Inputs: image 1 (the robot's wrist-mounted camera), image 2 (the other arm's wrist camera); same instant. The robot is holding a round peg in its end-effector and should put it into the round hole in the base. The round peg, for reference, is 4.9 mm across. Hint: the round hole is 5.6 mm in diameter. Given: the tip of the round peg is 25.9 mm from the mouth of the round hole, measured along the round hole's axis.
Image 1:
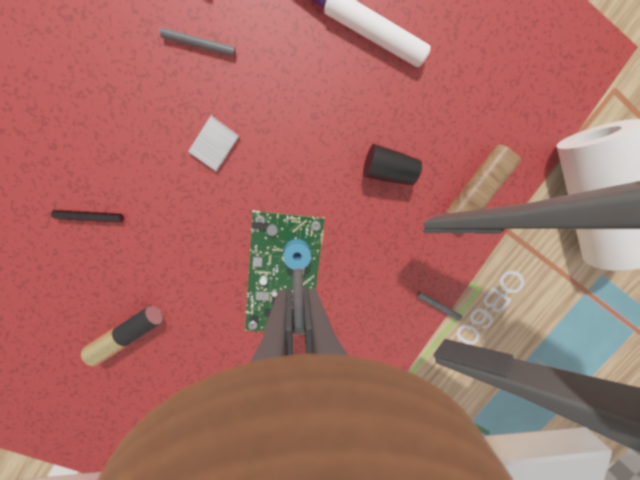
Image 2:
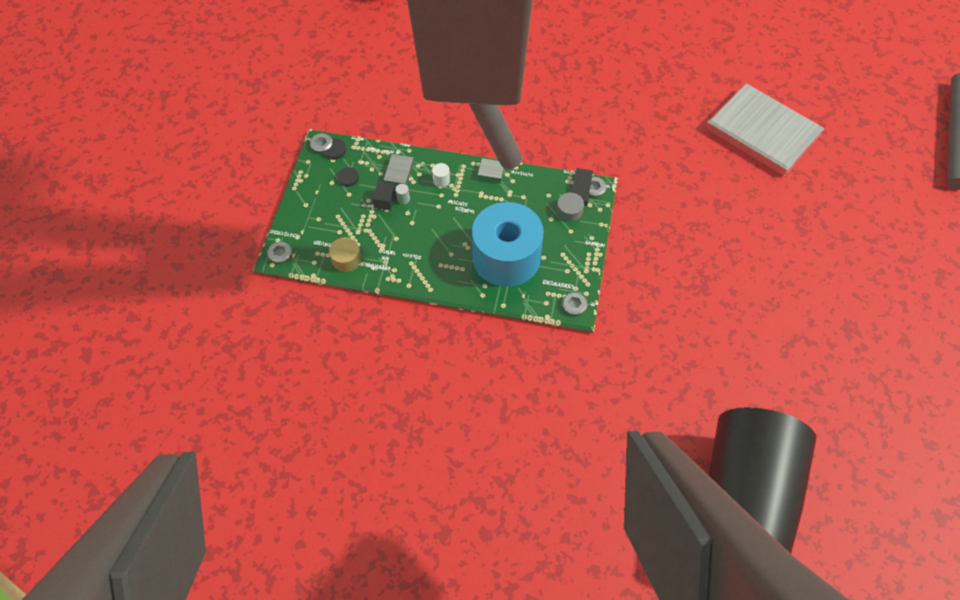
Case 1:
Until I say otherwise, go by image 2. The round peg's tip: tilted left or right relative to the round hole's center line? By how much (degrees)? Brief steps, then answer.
Tip at [511, 159]
10 mm back along its center line: [495, 127]
If it were straight, that would be at [513, 127]
The difference has a component of 17.9 px left
At about 5.11 px/mm, that's 17.9 / 5.11 = 3.5 mm
Its tail end leans asin(3.5 / 10) = 20° that way, so its tip points right
=> Right, 20°
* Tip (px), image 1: [297, 271]
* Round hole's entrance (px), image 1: [297, 256]
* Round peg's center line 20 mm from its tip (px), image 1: [298, 299]
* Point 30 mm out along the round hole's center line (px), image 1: [297, 274]
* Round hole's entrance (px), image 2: [507, 231]
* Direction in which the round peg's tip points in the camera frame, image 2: [0.35, 0.50, 0.79]
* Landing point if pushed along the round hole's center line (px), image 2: [508, 231]
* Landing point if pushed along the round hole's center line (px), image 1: [297, 256]

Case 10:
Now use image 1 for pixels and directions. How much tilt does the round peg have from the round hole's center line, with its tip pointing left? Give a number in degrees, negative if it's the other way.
-1
